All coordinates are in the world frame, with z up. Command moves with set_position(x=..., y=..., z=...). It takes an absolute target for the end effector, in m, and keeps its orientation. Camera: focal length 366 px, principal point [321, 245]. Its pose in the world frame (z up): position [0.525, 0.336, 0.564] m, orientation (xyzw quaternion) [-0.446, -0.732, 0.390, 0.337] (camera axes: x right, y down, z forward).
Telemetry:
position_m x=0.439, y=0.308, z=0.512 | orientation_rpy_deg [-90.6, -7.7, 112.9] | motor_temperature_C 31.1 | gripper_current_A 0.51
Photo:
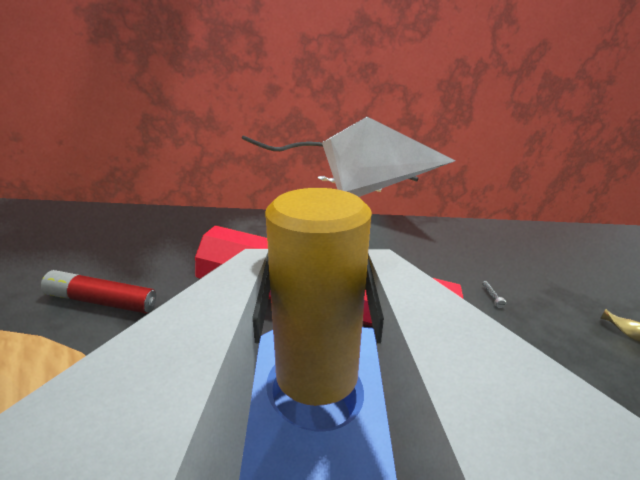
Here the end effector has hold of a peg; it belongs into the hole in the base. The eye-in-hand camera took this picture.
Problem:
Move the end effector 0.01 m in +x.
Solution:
set_position(x=0.449, y=0.308, z=0.512)

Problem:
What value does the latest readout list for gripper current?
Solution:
0.51 A
